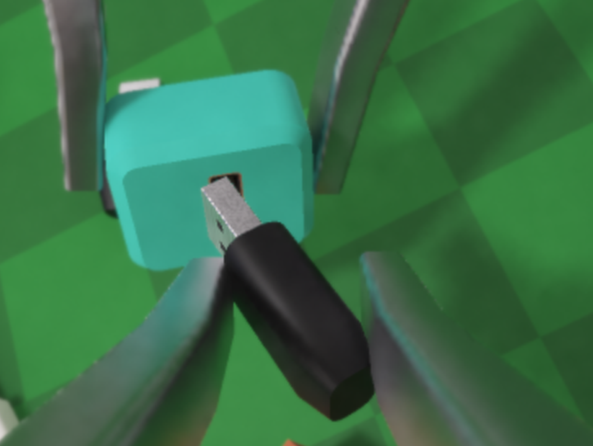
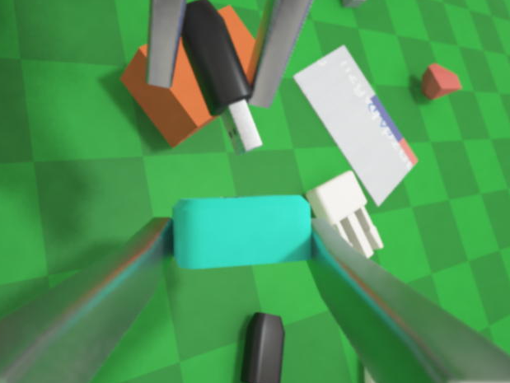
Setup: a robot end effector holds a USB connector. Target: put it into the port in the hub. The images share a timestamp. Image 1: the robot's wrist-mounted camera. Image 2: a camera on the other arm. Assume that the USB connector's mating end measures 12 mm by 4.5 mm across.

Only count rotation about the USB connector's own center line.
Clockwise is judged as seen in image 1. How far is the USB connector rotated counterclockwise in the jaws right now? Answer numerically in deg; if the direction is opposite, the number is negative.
0
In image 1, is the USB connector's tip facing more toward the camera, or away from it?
away
